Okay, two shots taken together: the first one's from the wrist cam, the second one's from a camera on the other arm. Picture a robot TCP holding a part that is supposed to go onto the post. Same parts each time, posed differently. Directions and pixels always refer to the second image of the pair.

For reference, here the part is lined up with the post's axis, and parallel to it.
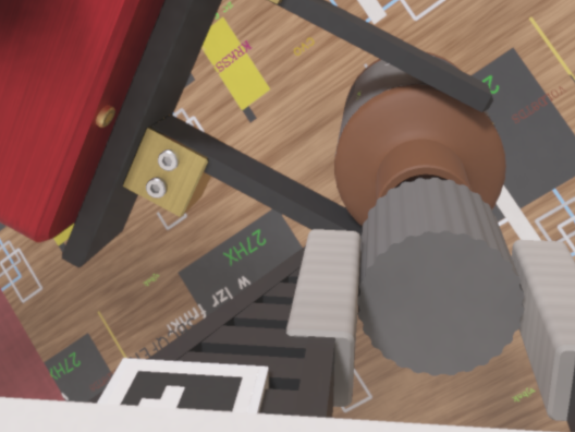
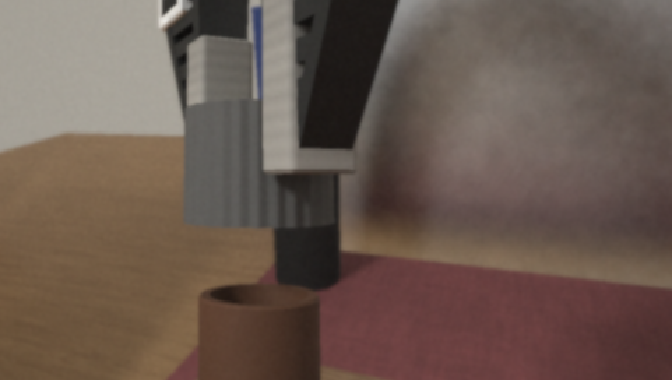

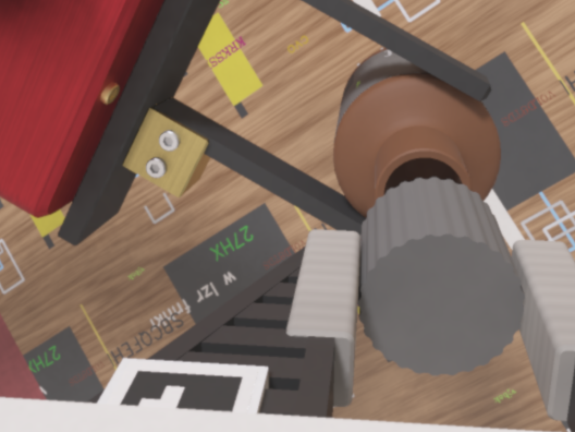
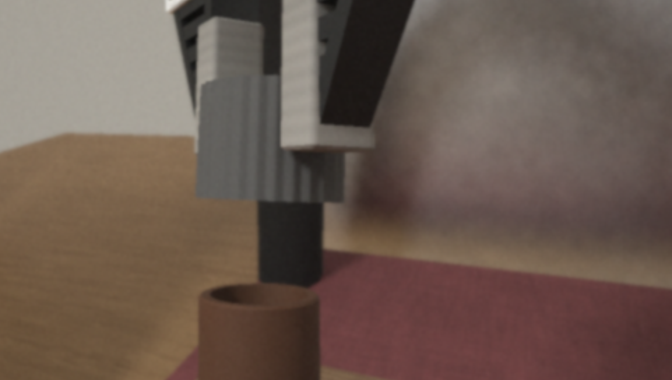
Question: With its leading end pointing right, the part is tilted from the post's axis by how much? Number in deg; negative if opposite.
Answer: -2

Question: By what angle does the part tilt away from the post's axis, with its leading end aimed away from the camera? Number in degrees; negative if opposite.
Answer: -2

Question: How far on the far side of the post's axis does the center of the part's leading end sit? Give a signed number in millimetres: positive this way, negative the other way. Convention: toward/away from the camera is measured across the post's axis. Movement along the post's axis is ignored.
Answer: 0.9
